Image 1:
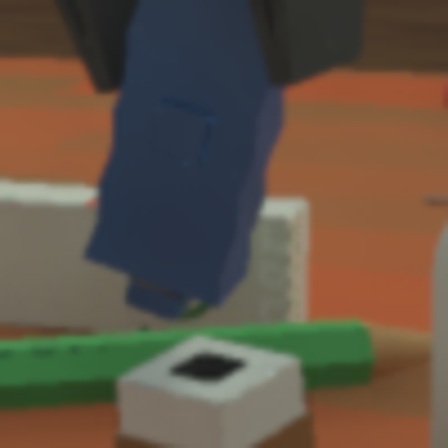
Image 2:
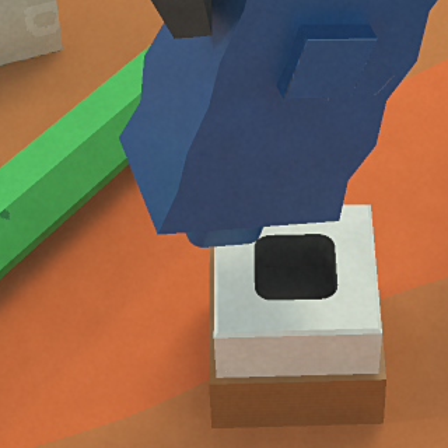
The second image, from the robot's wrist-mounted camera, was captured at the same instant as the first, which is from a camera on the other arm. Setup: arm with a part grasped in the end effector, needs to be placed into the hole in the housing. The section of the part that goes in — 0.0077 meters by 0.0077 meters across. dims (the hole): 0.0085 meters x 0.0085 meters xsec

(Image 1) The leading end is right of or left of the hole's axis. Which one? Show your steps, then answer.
Leading end at (157, 302), hole at (208, 367)
Gap along the axis ≈ 7.1 mm
Pushed straight in, it lands at (163, 353)
Its miss has a component of 43.3 px left
Scale that way ≈ 7.69 px/mm
Offset = 43.3 / 7.69 = 5.6 mm
Answer: Left
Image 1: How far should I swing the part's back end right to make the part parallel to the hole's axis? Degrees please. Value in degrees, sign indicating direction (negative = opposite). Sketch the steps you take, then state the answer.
Leading end at (157, 302)
30 mm back along its center line: (203, 94)
If it were straight, that would be at (135, 81)
The difference has a component of 66.6 px right
At about 7.88 px/mm, that's 66.6 / 7.88 = 8.5 mm
Its back end leans asin(8.5 / 30) = 16° that way, so its leading end points left
Answer: -16
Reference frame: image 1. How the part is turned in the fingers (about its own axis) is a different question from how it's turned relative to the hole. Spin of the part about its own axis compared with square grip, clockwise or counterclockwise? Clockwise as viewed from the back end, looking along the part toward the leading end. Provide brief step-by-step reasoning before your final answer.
Across its leading end, its midline runs from (130, 292) to (185, 312)
Square in the fingers, that would run from (136, 289) to (180, 316)
So it's rolled about 20° counterclockwise
Answer: Counterclockwise
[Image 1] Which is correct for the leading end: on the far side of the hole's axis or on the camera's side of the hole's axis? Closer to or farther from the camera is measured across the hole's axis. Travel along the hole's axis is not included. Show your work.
Image 1: leading end at (157, 302), hole at (208, 367)
Image 2: leading end at (214, 218), hole at (295, 266)
Let g be the gap along the axis, d the offset away from image 1's camera, and s the offset to the right in image 1
s ≈ -5.6 mm
In image 1 it looks 8.8 mm out along the axis: 0.92 g + 0.38 d = 8.8
In image 2 it looks -8.1 mm across the axis (right is positive): -0.68 d + 0.73 s = -8.1
Solving: g = 7.1 mm, d = 5.9 mm
Answer: Far side
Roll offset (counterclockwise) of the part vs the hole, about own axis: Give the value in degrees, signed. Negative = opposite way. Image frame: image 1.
+19
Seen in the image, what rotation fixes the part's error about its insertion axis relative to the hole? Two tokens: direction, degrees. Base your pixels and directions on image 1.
clockwise 19
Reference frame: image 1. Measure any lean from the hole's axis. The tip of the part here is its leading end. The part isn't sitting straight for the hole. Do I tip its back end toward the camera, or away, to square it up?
Away
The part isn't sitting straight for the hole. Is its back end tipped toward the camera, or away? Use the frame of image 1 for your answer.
Toward
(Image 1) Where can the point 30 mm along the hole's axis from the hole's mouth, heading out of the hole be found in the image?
(186, 143)
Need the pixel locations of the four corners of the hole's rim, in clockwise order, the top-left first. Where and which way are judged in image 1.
(161, 372), (202, 350), (254, 362), (214, 385)
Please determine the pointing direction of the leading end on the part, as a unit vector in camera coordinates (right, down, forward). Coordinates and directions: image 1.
[-0.16, 0.93, 0.33]
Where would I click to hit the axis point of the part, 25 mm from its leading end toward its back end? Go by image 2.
(290, 27)
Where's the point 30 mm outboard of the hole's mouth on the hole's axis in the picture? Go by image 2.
(297, 56)
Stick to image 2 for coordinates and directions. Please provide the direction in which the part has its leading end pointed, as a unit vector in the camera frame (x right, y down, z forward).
[-0.31, 0.68, 0.67]
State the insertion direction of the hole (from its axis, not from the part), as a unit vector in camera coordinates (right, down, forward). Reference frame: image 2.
[-0.02, 0.64, 0.77]
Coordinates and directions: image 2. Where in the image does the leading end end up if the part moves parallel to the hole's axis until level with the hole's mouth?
(216, 262)
